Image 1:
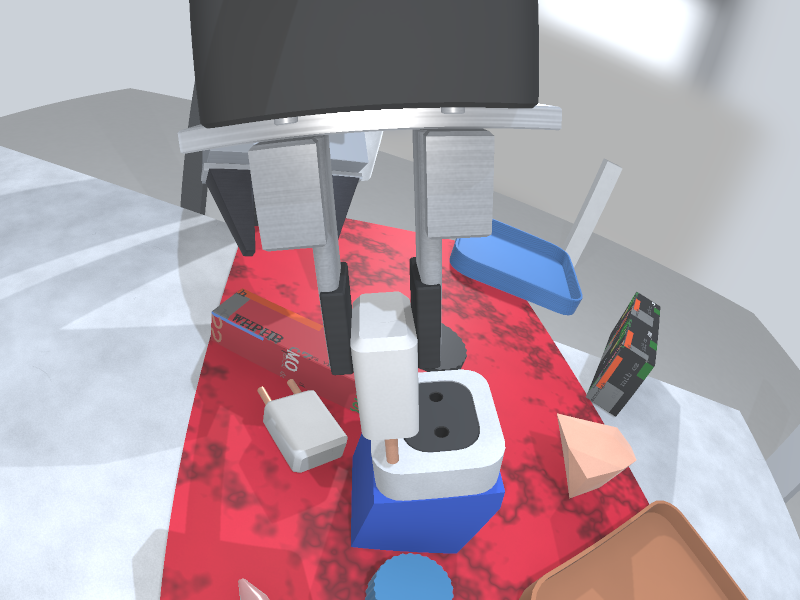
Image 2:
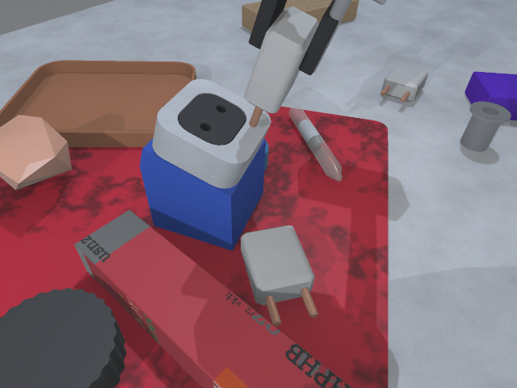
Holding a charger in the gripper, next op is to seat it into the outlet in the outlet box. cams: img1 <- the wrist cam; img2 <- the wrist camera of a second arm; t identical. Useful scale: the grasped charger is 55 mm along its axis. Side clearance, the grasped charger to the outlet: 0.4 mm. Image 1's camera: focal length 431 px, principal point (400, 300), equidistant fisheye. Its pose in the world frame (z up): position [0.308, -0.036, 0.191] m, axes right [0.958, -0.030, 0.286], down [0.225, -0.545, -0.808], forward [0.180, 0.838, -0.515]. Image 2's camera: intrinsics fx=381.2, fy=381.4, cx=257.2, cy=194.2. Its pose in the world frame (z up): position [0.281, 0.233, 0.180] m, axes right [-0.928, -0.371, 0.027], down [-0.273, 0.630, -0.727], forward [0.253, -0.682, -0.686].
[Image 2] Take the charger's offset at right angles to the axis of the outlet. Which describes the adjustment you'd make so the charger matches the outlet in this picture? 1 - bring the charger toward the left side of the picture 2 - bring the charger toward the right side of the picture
1
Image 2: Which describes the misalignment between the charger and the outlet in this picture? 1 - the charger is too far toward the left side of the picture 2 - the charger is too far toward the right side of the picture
2
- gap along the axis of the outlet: 0.40 cm
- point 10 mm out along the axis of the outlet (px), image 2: (218, 102)
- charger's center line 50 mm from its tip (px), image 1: (382, 326)
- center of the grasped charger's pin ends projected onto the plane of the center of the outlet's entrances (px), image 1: (391, 447)
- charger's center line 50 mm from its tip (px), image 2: (292, 34)
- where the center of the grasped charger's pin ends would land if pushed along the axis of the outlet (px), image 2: (256, 120)
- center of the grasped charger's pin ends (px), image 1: (391, 441)
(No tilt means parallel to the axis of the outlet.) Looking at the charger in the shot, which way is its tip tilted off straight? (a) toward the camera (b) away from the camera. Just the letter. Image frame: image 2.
b
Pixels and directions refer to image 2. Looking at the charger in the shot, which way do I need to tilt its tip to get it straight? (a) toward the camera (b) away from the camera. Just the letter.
a
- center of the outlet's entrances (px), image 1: (438, 413)
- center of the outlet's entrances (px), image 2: (213, 117)
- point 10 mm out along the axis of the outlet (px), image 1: (439, 396)
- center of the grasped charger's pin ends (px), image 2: (259, 114)
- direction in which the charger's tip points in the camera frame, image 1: [0.04, 0.88, 0.48]
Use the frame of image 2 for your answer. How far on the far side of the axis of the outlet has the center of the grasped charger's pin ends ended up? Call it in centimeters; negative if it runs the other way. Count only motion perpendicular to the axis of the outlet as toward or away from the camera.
+1.16
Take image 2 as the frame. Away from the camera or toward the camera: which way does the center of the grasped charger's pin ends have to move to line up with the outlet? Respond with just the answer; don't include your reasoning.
toward
